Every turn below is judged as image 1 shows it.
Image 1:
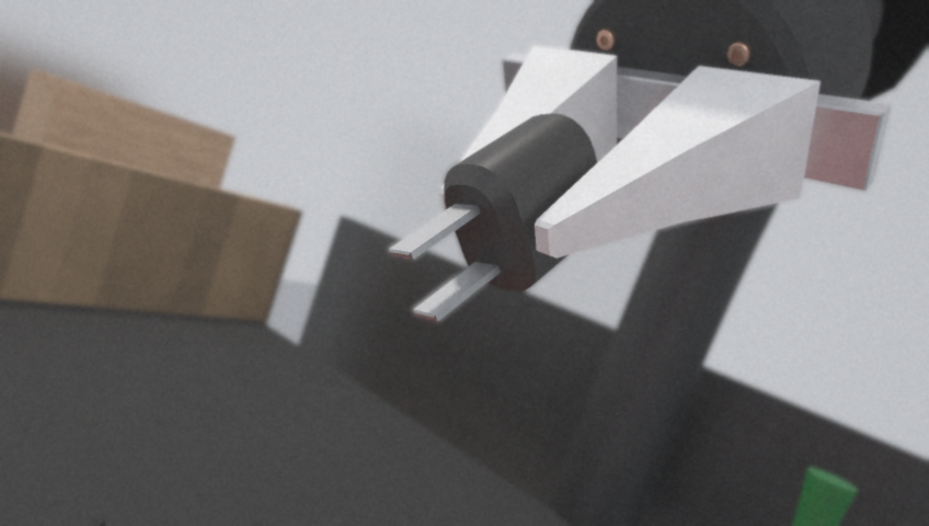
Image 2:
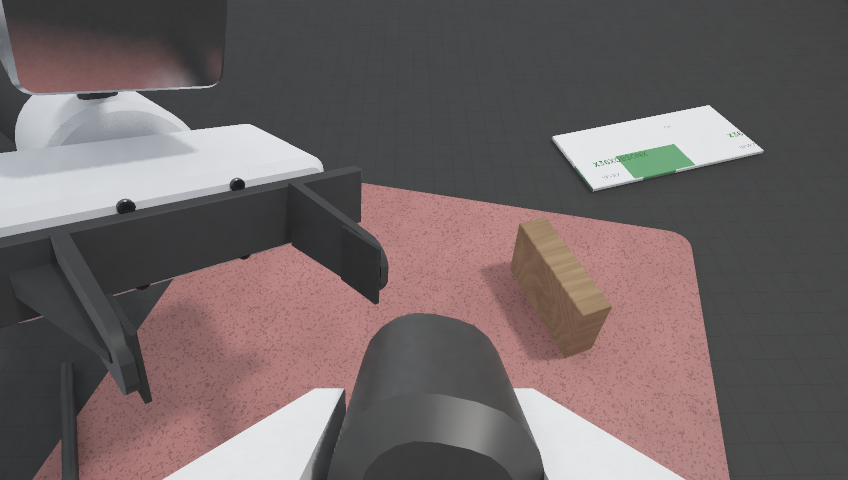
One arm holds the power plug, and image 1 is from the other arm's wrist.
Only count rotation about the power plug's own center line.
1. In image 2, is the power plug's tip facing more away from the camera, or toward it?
away
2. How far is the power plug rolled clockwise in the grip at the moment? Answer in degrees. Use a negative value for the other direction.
-13
